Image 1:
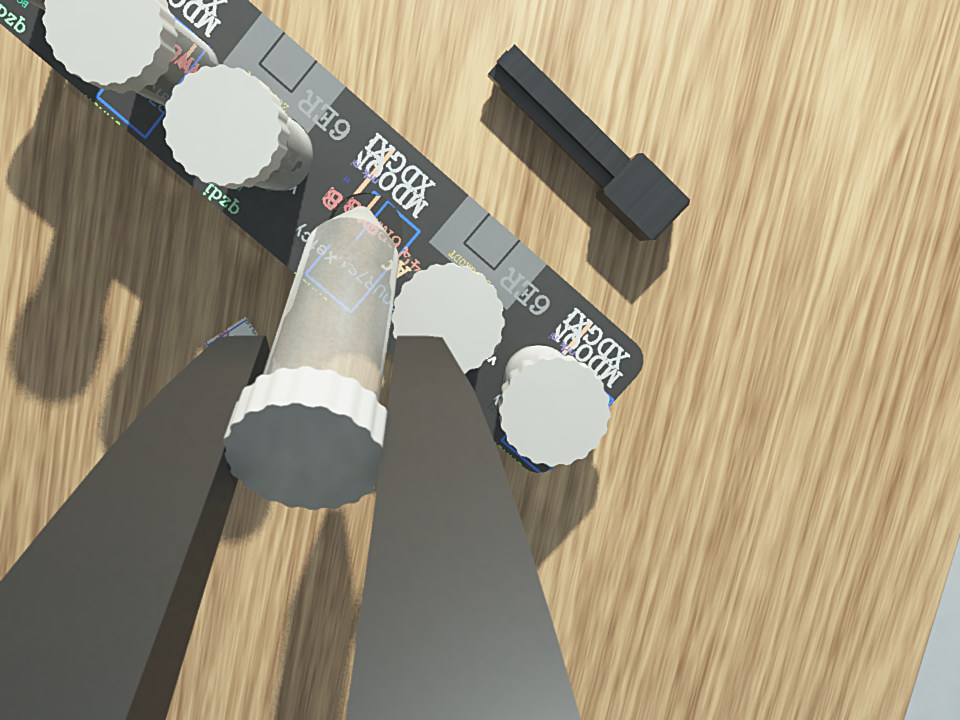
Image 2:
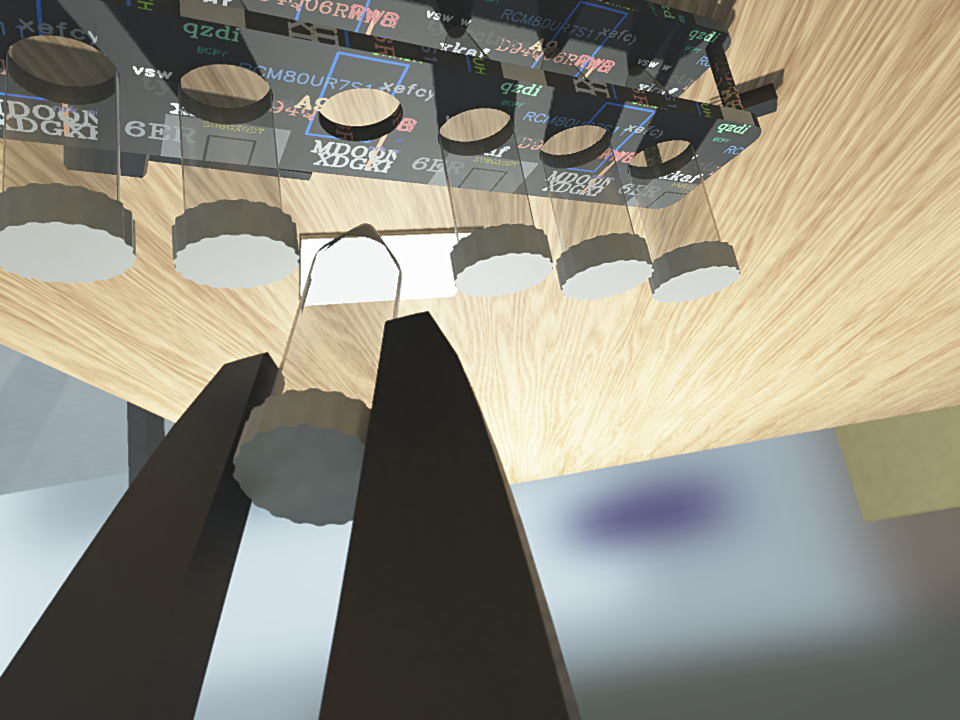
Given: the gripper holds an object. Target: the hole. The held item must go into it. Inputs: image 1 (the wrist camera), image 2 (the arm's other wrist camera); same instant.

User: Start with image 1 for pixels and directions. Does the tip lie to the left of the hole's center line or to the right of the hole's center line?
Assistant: Right
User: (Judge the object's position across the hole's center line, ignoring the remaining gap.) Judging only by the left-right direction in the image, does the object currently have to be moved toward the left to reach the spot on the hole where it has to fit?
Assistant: Yes
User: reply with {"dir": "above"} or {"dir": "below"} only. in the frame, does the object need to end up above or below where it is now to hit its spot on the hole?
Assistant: {"dir": "below"}
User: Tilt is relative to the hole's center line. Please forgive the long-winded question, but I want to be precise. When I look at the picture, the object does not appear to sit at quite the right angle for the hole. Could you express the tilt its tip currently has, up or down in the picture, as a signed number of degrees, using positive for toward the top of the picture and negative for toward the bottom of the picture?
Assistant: +33°
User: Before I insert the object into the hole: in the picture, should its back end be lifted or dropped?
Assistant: Lifted
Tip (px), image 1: (361, 215)
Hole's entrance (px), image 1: (365, 231)
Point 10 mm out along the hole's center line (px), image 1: (359, 229)
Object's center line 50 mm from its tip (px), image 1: (327, 363)
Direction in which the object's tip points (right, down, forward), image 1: [0.00, -0.65, 0.76]
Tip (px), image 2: (366, 232)
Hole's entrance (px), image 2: (361, 116)
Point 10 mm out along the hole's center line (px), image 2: (366, 152)
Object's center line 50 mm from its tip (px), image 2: (333, 381)
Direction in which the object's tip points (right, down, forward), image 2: [0.00, -0.65, 0.76]
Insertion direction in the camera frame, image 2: [-0.16, -0.94, 0.30]
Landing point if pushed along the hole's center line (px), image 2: (351, 126)
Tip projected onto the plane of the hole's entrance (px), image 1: (378, 221)
